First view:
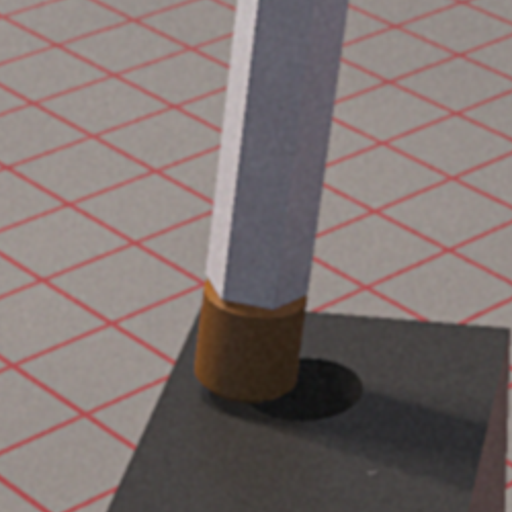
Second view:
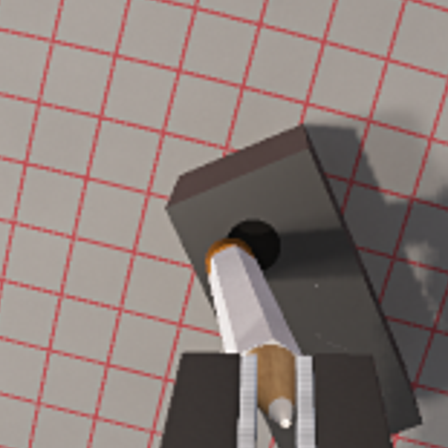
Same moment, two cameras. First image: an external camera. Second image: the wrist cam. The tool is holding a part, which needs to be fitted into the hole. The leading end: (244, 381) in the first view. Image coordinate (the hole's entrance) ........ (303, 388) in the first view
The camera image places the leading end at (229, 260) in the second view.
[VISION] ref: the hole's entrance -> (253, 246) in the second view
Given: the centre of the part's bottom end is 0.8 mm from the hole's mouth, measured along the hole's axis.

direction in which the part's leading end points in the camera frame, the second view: [-0.07, -0.29, 0.96]

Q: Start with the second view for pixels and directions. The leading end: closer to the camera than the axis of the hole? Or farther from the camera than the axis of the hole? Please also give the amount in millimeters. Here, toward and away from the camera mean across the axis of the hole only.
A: farther, 3.7 mm

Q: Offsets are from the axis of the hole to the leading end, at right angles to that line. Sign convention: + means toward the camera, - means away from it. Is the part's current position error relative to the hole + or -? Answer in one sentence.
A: The error is -.
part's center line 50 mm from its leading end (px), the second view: (245, 306)
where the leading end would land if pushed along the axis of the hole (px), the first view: (244, 387)

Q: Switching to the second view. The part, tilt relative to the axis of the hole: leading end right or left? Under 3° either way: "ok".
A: left

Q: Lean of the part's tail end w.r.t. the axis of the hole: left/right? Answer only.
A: right
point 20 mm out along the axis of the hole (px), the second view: (251, 271)
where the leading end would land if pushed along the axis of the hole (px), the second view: (229, 259)

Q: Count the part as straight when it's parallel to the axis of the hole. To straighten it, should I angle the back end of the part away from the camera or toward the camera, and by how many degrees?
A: Away from the camera, 7 degrees

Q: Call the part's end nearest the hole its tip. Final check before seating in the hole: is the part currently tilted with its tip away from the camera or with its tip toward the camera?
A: It is tilted with its tip 7° away from the camera.

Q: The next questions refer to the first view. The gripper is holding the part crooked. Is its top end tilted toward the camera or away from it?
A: away

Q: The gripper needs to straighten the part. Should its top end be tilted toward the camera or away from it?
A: toward

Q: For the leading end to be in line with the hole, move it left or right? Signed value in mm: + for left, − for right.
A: -6.1

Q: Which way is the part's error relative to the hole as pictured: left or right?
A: Left
